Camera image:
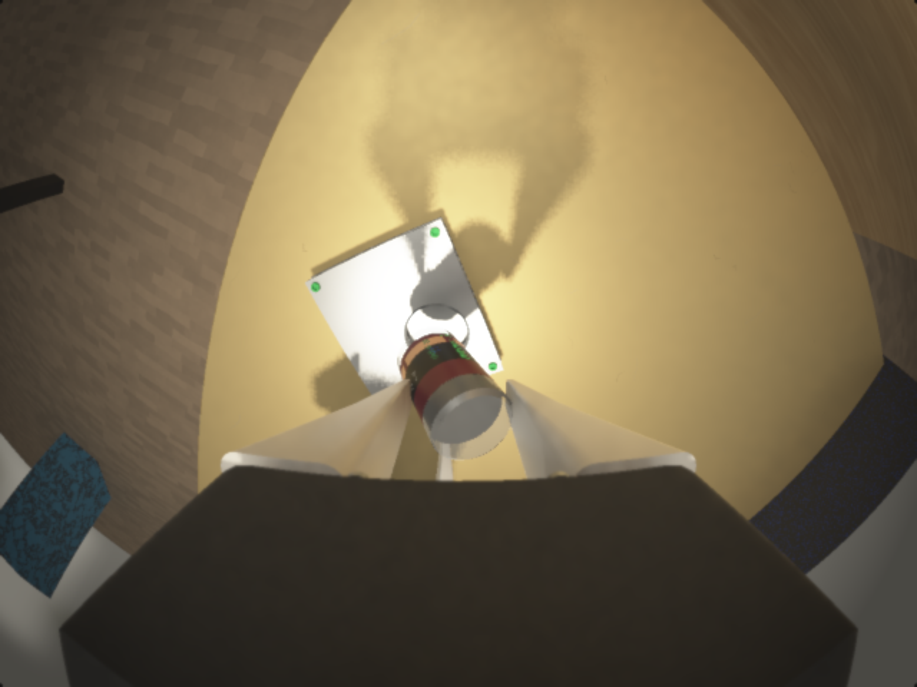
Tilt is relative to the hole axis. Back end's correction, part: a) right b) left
b

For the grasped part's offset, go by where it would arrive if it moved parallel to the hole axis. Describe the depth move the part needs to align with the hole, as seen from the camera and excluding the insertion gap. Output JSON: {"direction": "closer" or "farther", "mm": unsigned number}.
{"direction": "farther", "mm": 4}

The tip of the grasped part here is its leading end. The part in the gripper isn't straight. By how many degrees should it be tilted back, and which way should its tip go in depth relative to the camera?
5°, tip toward the camera

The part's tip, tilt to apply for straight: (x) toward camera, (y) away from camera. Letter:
x

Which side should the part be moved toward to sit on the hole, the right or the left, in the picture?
right

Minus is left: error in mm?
-3 mm

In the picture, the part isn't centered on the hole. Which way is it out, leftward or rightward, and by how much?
Leftward, 3 mm
